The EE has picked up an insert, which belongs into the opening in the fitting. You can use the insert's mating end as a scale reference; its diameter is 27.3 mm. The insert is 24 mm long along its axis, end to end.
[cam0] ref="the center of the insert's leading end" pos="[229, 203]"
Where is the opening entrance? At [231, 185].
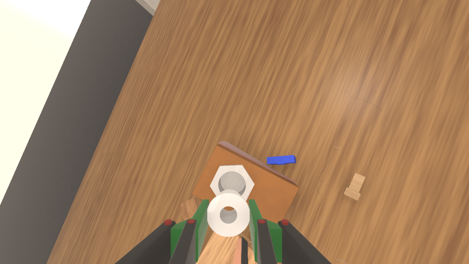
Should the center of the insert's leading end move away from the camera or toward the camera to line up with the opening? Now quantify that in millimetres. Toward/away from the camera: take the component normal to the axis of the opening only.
10 mm toward
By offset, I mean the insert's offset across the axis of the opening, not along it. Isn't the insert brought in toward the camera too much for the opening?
No
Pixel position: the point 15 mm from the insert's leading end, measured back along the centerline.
[228, 210]
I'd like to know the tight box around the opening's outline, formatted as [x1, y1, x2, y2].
[218, 171, 245, 198]
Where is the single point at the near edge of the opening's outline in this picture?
[235, 171]
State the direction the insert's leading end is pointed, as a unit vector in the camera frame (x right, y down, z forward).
[0.00, 0.00, 1.00]
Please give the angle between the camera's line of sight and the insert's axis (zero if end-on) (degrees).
22
